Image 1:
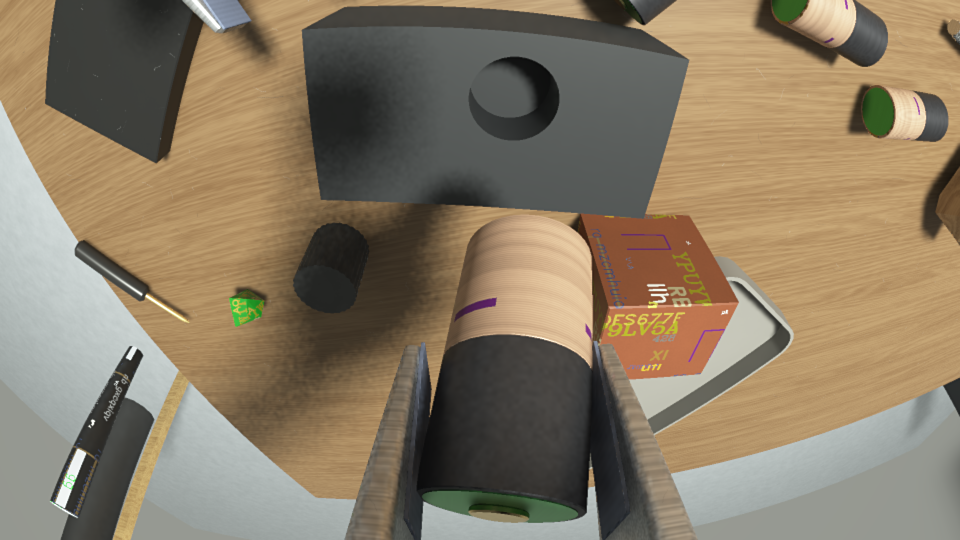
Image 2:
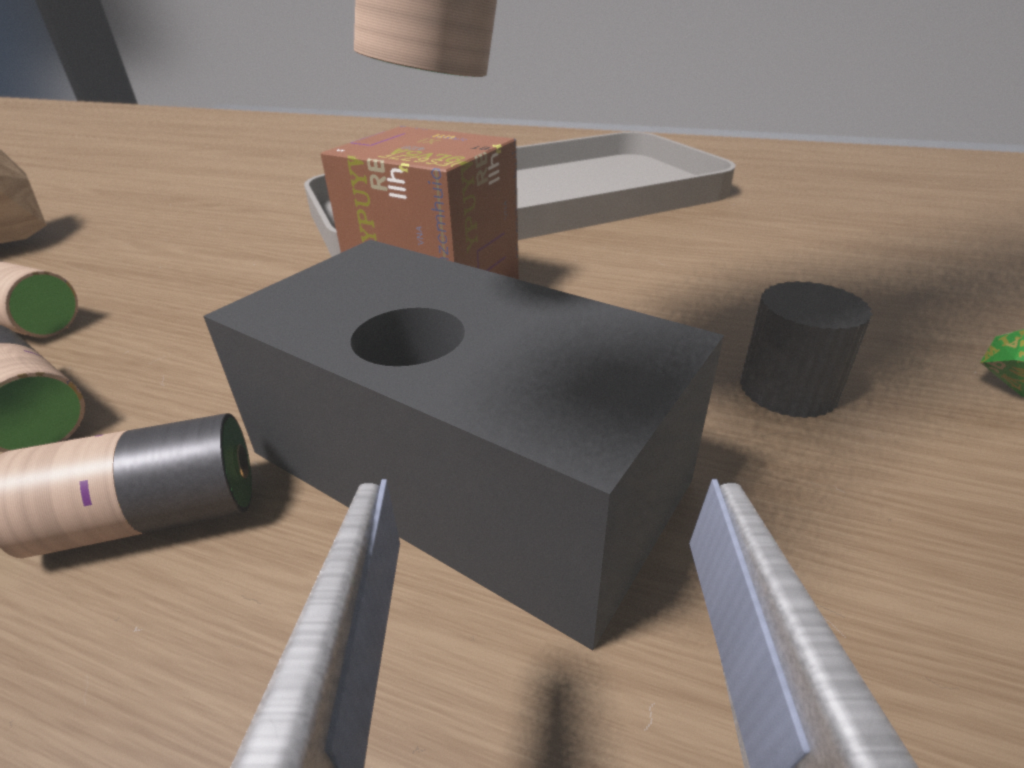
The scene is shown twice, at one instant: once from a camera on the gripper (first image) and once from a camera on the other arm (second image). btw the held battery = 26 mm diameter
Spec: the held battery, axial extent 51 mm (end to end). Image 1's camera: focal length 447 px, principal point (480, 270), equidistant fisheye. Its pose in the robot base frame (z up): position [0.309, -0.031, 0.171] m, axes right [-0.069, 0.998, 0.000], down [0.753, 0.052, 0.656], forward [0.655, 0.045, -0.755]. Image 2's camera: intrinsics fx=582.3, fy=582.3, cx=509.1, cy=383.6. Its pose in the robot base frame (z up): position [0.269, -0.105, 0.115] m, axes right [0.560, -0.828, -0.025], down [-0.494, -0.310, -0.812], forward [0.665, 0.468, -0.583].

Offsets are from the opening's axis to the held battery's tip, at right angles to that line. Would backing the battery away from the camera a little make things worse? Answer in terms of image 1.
Yes
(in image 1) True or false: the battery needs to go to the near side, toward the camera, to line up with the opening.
True
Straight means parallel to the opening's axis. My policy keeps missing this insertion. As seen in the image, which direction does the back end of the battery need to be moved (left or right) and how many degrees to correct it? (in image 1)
Right, 10 degrees
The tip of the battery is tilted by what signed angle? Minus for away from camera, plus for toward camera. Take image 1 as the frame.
+7°
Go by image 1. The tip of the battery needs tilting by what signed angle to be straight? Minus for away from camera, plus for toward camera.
-7°
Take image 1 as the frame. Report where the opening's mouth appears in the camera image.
(514, 99)
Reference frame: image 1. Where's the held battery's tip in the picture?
(528, 259)
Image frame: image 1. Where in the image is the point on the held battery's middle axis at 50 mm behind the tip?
(499, 509)
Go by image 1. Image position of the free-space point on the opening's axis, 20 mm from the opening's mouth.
(519, 126)
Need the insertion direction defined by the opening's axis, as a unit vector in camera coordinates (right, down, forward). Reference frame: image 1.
[0.00, -0.66, 0.75]
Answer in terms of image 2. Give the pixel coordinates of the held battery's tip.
(421, 64)
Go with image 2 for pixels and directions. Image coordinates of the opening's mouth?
(408, 334)
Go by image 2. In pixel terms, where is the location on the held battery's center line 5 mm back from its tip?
(424, 35)
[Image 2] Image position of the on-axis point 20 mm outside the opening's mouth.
(396, 253)
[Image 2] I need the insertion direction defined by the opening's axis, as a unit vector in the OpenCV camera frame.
[0.03, 0.81, 0.58]
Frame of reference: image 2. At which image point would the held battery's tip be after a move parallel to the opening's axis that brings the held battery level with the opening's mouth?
(445, 306)
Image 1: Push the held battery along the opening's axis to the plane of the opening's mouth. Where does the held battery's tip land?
(512, 147)
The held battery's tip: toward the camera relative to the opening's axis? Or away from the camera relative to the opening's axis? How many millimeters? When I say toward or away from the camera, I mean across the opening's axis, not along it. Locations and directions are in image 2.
away, 11.9 mm
